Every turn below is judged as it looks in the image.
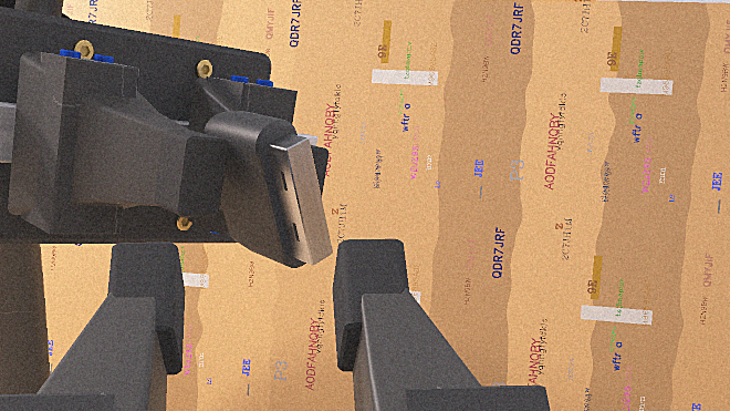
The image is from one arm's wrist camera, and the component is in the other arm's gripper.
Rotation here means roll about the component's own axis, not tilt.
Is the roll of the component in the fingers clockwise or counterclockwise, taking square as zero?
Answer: counterclockwise
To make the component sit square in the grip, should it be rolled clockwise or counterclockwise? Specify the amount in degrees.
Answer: 27 deg clockwise
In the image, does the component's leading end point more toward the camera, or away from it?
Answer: toward
